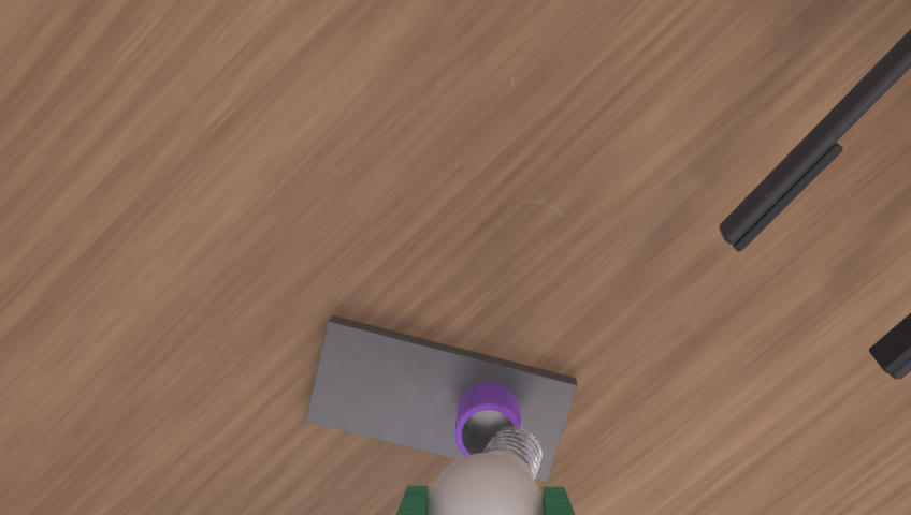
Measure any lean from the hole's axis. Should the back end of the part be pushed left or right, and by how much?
Right, 15°
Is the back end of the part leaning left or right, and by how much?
Left, 15°
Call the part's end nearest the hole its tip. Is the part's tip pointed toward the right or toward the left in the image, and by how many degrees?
Toward the right, 15°
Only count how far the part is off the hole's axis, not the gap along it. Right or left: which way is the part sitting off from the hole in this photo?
right
